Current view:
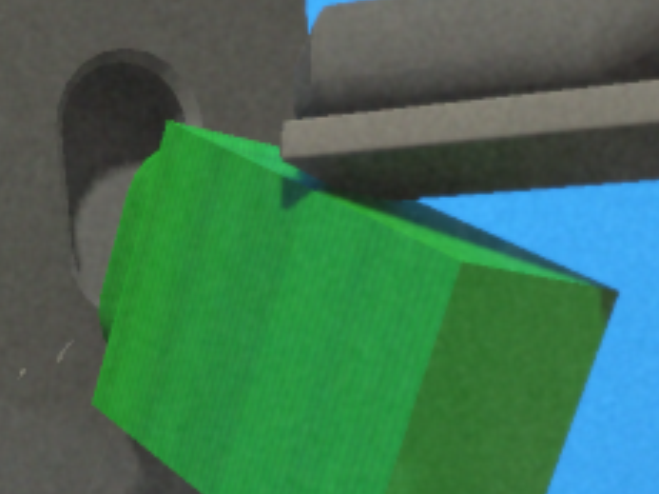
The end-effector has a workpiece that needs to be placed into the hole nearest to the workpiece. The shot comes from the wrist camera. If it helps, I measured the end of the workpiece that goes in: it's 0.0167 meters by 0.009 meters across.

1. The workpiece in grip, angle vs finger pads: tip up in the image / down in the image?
up
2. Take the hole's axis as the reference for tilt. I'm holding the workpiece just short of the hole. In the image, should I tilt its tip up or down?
Down
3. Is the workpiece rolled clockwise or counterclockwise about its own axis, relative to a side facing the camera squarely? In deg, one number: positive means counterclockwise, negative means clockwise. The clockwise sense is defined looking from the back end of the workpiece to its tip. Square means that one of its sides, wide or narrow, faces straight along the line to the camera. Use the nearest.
19
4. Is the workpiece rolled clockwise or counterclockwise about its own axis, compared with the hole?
clockwise
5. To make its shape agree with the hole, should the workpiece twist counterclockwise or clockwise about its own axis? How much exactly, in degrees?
counterclockwise, 13°
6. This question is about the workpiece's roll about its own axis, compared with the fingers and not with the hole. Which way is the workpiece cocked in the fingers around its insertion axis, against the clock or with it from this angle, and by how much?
Against the clock, 2°
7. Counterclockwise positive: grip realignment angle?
-2°
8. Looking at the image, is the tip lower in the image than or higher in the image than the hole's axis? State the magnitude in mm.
lower, 4.6 mm
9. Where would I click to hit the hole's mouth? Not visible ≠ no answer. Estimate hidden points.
(136, 188)
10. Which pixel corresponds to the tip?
(165, 252)
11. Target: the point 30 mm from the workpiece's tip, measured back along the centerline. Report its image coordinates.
(429, 413)
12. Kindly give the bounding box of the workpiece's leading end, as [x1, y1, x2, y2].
[99, 143, 229, 356]
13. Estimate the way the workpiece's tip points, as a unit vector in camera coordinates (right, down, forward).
[-0.60, -0.39, 0.70]
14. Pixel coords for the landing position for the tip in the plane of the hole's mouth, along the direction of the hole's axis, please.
(138, 251)
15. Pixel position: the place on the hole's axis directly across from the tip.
(163, 186)
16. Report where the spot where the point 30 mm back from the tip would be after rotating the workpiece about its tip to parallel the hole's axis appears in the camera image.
(440, 260)
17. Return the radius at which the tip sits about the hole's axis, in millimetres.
4.6 mm
